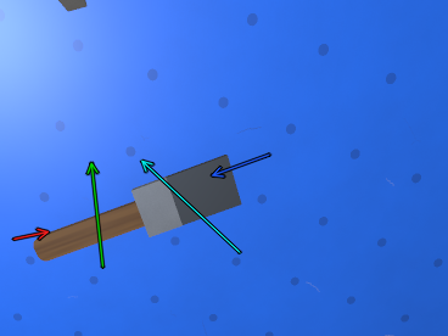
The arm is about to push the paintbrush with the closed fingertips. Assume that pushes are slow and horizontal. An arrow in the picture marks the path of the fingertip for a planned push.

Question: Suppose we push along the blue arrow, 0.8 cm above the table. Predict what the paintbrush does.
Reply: It slides along with almost no turn.
